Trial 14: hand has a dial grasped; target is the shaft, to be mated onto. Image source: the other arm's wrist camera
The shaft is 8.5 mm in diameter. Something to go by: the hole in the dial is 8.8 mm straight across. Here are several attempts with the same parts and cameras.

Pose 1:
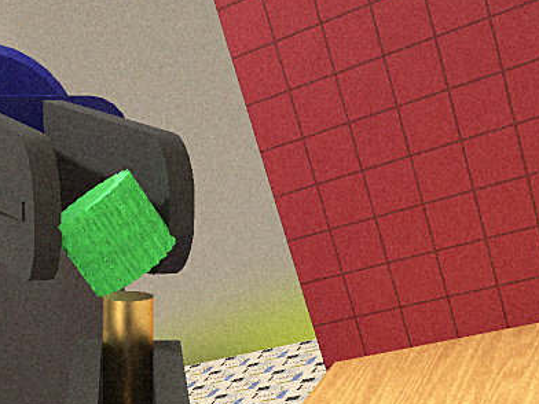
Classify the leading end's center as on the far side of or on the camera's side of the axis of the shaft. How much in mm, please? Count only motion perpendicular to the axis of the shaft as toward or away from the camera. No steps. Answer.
far side, 0.9 mm
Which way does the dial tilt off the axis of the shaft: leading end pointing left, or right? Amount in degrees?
right, 34 degrees
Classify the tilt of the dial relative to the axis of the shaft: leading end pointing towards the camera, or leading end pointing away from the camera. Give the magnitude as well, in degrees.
away, 5 degrees
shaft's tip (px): (127, 296)
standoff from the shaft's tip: 4.6 mm

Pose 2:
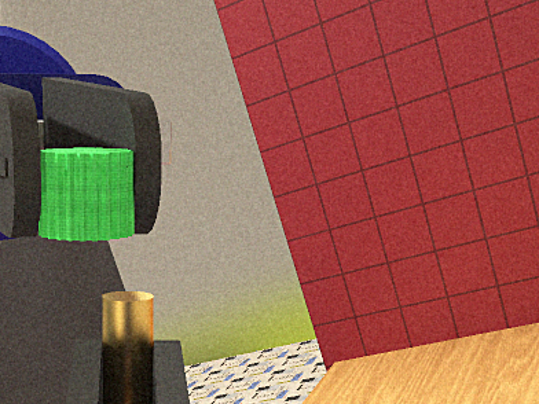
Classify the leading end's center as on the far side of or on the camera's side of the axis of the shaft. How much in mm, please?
far side, 4.2 mm
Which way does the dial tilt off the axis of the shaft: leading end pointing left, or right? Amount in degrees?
0 degrees
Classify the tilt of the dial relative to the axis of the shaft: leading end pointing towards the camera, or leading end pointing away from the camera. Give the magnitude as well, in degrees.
0 degrees
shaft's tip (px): (127, 296)
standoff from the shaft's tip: 9.6 mm

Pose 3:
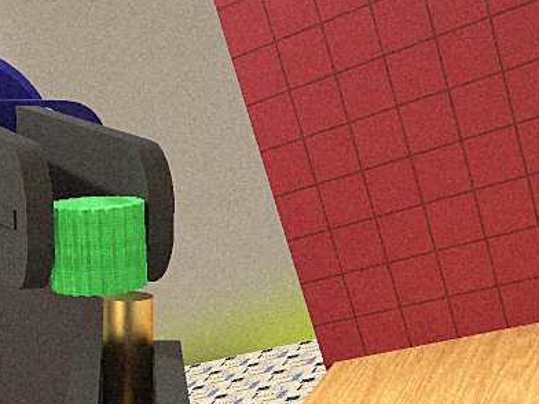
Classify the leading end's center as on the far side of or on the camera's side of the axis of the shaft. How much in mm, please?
camera's side, 0.2 mm
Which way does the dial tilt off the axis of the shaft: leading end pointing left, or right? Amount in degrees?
right, 3 degrees
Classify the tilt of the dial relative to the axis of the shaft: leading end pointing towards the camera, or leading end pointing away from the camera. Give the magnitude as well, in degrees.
away, 1 degree
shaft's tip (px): (127, 296)
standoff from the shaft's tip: 1.8 mm

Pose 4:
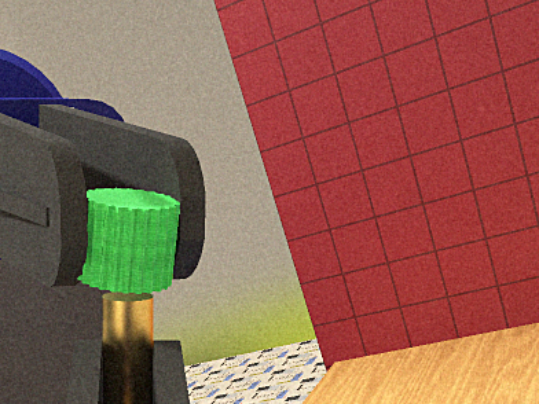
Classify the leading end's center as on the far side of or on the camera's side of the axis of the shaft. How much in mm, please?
far side, 1.2 mm
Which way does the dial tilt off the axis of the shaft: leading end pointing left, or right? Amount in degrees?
left, 5 degrees
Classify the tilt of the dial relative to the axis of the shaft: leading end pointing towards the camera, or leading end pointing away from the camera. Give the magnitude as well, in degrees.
away, 5 degrees
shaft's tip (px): (127, 296)
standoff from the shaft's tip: 2.6 mm

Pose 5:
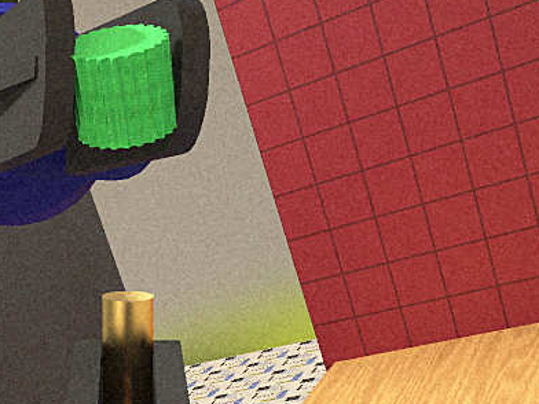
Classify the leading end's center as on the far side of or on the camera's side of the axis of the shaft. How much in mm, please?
0.0 mm
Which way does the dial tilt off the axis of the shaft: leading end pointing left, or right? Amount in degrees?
right, 8 degrees
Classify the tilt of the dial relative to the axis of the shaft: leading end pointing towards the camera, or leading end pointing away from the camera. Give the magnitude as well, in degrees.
away, 19 degrees
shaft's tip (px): (127, 296)
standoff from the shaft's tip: 26.5 mm

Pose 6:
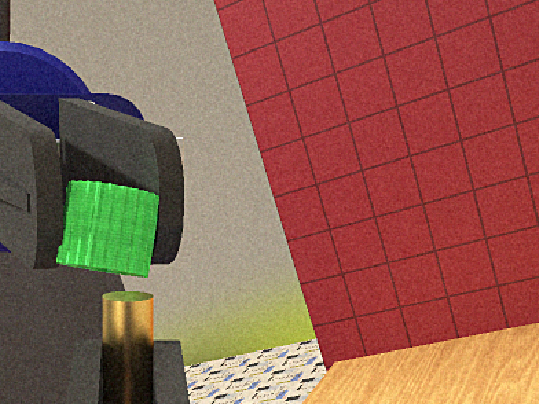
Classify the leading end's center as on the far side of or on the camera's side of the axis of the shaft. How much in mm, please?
far side, 5.5 mm
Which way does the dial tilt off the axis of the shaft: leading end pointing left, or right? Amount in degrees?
left, 9 degrees
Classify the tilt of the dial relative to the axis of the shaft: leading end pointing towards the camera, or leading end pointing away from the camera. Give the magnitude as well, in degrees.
towards, 13 degrees
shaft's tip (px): (127, 296)
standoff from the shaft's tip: 3.4 mm

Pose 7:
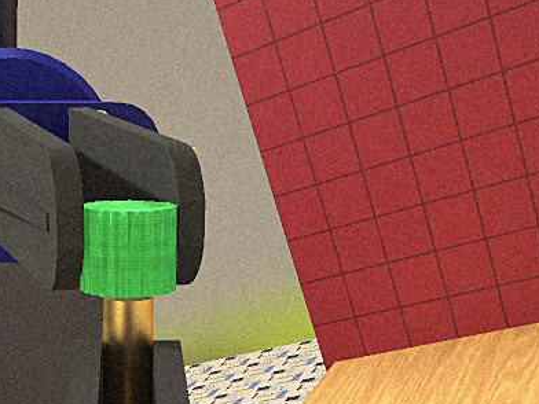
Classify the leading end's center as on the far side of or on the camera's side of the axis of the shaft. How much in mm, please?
0.0 mm
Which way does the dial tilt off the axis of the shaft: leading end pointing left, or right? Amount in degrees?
0 degrees
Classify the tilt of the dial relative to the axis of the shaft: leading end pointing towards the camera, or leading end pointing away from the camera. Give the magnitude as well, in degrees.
0 degrees
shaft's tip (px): (127, 296)
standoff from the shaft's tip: 1.3 mm

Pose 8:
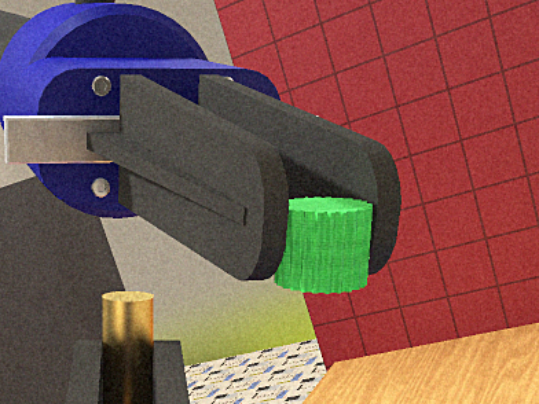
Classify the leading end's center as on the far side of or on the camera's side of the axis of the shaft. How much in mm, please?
far side, 12.4 mm
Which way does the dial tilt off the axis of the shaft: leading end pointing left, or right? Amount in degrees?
right, 1 degree
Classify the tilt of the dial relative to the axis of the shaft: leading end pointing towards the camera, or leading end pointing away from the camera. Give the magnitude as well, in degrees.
away, 3 degrees
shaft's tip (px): (127, 296)
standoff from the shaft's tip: 0.6 mm
